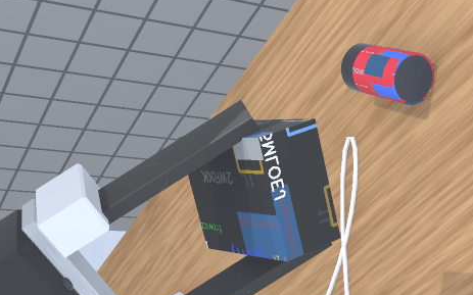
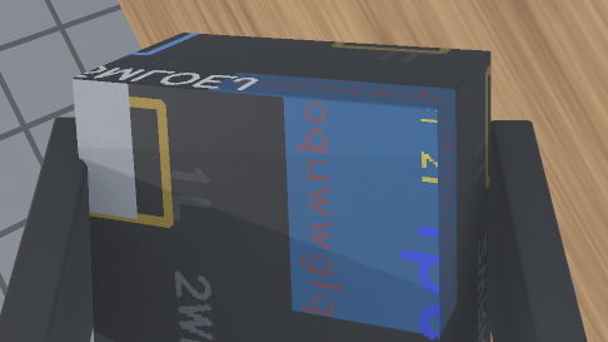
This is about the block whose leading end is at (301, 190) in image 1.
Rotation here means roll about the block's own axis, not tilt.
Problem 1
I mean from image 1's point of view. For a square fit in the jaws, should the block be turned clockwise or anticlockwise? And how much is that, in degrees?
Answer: 23.7 degrees anticlockwise
